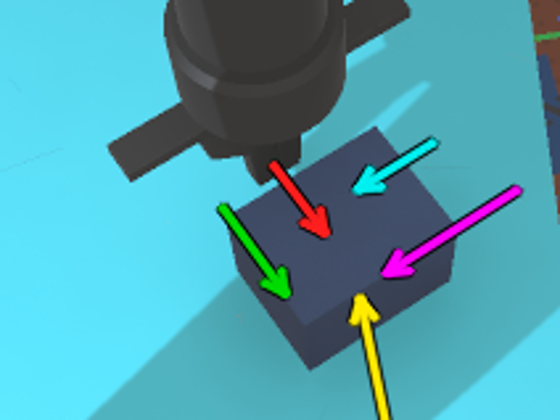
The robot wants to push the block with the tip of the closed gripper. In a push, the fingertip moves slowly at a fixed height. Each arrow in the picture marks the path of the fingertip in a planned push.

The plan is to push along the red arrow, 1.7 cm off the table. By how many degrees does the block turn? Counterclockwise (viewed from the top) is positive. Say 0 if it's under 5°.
0
